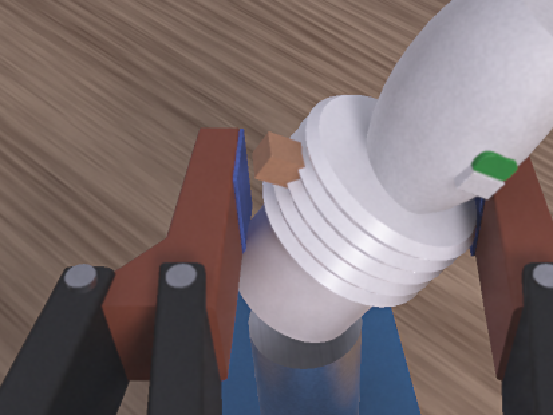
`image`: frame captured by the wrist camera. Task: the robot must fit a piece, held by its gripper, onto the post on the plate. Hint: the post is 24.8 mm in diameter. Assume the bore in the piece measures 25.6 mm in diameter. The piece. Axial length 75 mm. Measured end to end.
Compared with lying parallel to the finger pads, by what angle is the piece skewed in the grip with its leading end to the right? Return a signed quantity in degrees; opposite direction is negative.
-32.9

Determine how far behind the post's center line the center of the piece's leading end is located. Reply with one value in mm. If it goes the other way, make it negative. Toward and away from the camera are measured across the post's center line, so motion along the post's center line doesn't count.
0.2

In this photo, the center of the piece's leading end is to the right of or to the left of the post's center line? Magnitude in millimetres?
left, 1.9 mm

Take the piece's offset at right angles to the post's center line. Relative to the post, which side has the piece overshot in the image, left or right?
Left

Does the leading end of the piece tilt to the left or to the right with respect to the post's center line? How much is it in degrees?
left, 32.8°

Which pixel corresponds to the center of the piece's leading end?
[294, 279]

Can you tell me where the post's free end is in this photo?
[305, 320]

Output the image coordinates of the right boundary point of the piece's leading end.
[353, 298]

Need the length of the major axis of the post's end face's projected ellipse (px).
113 px

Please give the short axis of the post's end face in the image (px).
92 px

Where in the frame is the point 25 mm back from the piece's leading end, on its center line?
[362, 207]

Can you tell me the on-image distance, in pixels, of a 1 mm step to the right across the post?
4.6

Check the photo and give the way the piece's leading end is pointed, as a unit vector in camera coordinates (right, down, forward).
[-0.54, 0.60, 0.59]

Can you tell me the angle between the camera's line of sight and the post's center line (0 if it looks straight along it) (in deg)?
36.3°

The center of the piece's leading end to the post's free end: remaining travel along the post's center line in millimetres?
13.9 mm

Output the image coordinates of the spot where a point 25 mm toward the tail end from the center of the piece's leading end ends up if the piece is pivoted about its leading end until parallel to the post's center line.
[288, 193]

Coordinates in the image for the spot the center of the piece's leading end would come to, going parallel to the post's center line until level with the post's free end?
[296, 320]
